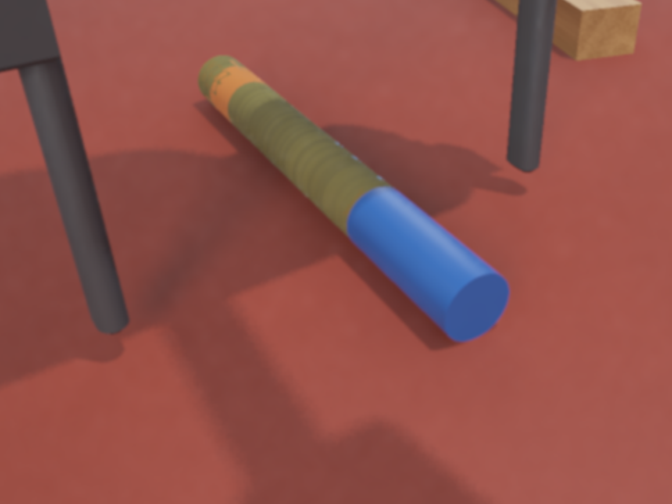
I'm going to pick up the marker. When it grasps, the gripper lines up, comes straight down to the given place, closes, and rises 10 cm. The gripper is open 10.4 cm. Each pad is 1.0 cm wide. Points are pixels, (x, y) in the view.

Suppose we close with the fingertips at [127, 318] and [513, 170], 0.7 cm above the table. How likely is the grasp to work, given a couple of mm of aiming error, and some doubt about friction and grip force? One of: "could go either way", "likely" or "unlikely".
likely
